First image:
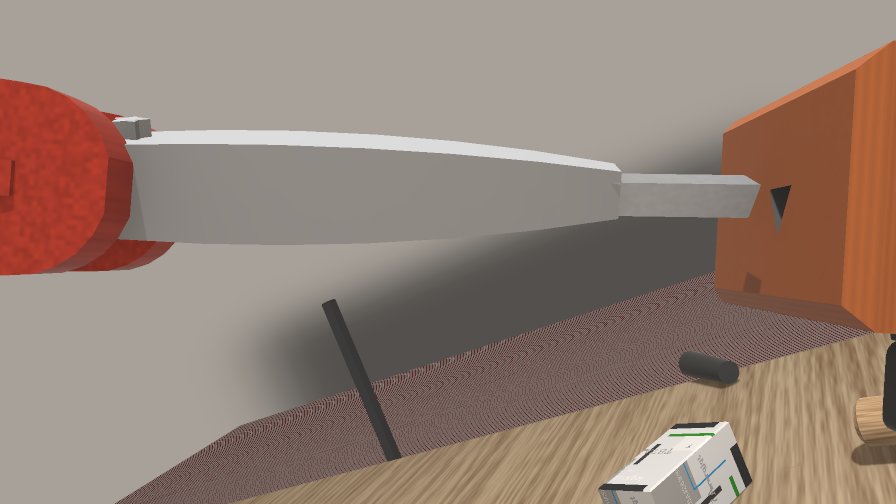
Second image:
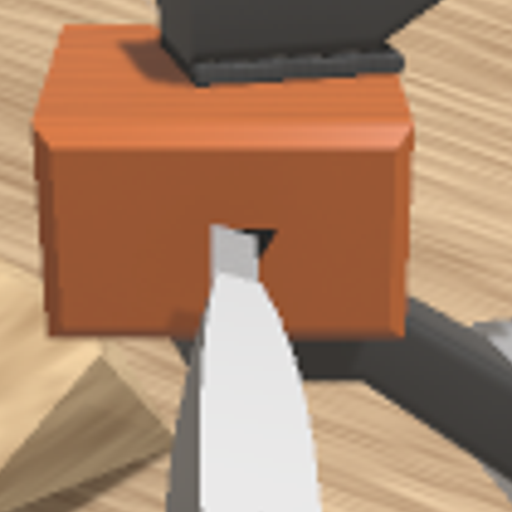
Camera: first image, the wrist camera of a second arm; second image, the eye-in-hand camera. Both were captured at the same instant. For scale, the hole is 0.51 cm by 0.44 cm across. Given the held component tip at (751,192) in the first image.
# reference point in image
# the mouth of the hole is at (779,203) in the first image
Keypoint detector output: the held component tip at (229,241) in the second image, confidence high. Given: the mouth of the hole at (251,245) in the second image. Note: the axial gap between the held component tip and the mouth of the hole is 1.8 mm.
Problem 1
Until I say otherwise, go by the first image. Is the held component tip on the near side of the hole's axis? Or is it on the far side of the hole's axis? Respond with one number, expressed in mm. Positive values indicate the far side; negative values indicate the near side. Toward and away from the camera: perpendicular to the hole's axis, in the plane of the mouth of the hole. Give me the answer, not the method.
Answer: 2.1

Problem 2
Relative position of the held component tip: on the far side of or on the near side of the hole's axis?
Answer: far side

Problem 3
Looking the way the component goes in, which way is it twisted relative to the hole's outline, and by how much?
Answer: Clockwise, 17°

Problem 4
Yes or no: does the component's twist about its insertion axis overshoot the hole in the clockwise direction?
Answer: Yes

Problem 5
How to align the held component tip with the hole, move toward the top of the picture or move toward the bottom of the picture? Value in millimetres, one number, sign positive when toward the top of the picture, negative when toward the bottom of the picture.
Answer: -0.8

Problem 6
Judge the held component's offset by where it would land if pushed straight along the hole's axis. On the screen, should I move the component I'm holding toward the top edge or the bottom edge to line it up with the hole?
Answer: bottom

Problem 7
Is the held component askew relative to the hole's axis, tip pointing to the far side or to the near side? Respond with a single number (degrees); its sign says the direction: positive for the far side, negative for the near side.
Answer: 1

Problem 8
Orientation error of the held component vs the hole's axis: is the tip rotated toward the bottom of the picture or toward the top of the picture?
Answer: up

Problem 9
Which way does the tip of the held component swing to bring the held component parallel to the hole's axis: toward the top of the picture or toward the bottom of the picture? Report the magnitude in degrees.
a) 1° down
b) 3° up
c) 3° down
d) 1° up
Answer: c
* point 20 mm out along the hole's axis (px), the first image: (560,190)
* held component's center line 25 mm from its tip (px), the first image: (487,188)
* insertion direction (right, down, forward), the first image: [1.00, 0.06, -0.04]
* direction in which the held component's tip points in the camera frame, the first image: [1.00, 0.02, -0.03]
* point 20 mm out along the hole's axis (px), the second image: (254,330)
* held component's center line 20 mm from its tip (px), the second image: (232,337)
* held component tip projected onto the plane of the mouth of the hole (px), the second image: (229,234)
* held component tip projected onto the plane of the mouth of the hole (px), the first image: (771,193)
